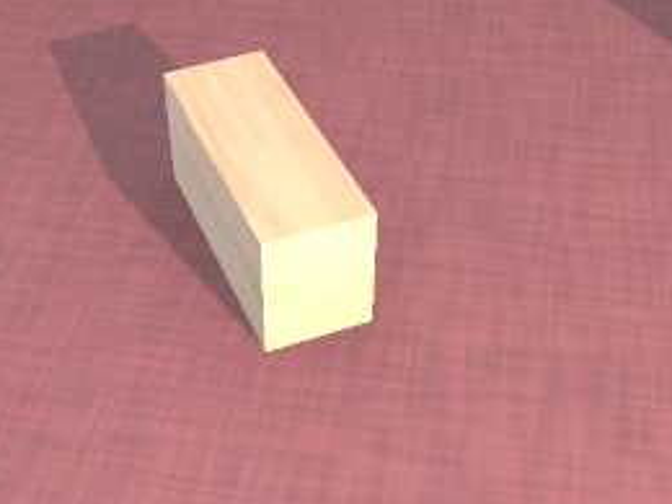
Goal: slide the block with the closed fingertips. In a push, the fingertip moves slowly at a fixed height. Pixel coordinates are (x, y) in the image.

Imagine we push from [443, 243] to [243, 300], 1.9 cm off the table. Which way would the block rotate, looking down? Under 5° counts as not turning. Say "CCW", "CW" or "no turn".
CW
